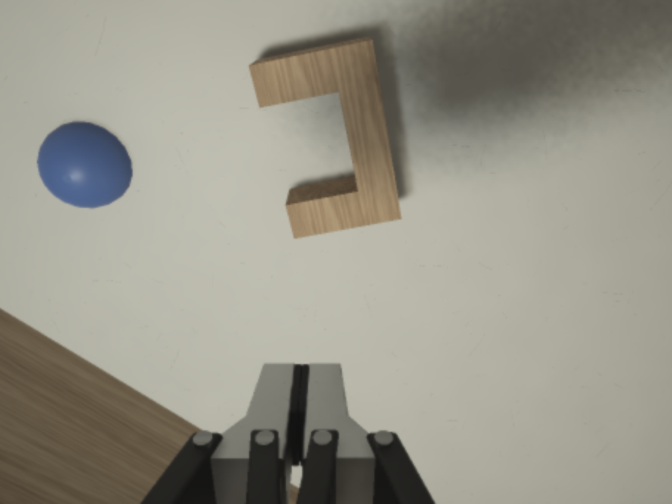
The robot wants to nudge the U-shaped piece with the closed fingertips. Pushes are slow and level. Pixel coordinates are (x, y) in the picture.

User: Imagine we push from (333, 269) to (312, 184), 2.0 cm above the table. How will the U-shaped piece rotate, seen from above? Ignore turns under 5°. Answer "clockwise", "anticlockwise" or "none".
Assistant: clockwise
